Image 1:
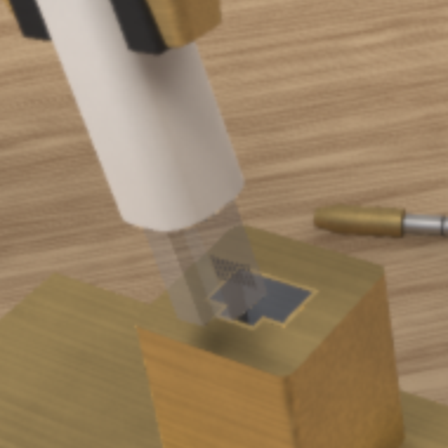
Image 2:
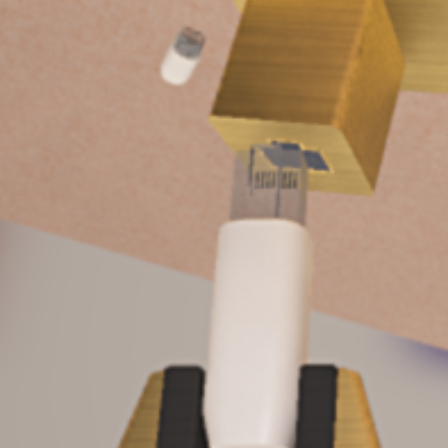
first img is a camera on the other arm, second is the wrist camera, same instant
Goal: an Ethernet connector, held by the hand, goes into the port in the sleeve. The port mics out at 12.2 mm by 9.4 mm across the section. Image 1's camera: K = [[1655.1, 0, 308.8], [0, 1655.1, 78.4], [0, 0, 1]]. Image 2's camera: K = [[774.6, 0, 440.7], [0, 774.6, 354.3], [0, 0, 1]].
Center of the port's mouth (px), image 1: [260, 295]
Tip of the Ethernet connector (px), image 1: [221, 300]
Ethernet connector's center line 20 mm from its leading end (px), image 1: [171, 168]
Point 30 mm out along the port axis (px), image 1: [227, 106]
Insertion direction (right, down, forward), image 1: [0.12, 0.85, 0.50]
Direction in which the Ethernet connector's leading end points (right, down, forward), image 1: [0.29, 0.88, 0.39]
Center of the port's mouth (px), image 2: [295, 158]
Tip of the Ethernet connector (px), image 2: [272, 159]
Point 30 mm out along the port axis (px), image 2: [254, 305]
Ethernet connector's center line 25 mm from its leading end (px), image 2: [263, 289]
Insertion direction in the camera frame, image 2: [0.20, -0.95, 0.26]
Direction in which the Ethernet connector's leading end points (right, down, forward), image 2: [0.00, -0.95, 0.30]
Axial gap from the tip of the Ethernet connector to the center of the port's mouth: 5 mm
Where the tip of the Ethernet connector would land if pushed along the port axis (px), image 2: [279, 135]
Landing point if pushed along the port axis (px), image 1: [226, 330]

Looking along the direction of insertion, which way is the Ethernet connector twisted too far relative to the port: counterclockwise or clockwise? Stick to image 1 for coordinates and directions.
clockwise

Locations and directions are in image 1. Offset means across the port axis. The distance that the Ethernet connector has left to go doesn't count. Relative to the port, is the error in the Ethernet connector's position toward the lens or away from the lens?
Toward the lens

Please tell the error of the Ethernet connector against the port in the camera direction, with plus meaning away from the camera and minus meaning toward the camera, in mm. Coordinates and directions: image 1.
-6 mm

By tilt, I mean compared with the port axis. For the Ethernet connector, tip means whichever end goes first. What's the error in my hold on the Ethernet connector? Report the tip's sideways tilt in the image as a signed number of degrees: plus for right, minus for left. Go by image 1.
9°

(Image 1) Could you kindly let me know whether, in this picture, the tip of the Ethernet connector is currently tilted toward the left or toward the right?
The tip is tilted toward the right.

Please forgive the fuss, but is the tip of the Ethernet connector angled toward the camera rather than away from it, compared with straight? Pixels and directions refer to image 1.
Yes

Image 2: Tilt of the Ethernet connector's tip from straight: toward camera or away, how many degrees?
Away, 6°

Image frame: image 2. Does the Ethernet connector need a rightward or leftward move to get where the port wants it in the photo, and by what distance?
Rightward, 4 mm

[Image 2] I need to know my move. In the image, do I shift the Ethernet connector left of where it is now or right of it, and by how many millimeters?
Right of it, 4 mm
